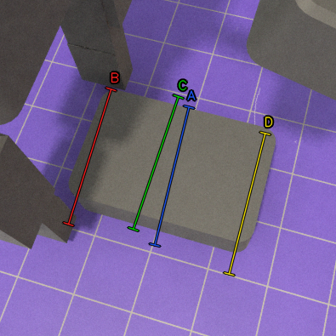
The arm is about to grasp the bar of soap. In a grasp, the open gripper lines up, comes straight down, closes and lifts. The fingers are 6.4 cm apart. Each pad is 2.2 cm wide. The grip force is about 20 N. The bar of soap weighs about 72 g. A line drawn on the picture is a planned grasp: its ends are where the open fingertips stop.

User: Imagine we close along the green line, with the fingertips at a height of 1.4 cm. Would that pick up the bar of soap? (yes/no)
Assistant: yes
